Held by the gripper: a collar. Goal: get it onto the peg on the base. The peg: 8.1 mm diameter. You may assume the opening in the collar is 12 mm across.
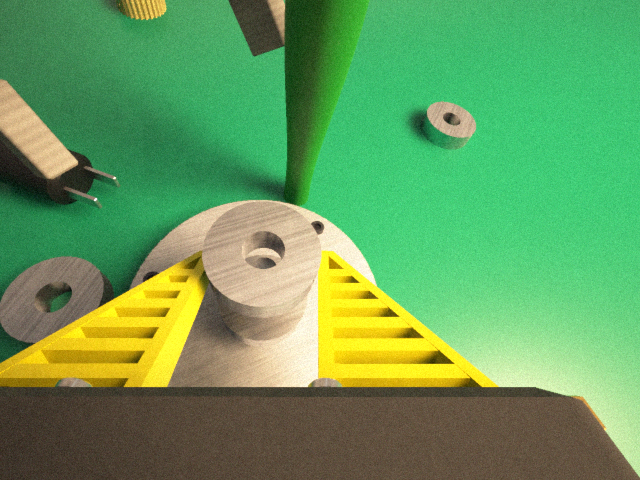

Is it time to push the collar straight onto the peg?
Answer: Yes. It's lined up and straight, so slide it straight on.
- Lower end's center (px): [263, 265]
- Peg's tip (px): [264, 269]
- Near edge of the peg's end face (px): [263, 281]
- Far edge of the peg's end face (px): [264, 257]
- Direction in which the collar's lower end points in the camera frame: [-0.15, 0.50, 0.86]
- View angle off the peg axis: 24°
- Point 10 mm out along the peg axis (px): [264, 254]
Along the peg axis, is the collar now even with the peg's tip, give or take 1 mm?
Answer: Yes
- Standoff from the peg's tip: 0.2 mm
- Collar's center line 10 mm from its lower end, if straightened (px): [263, 250]
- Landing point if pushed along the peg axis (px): [263, 265]
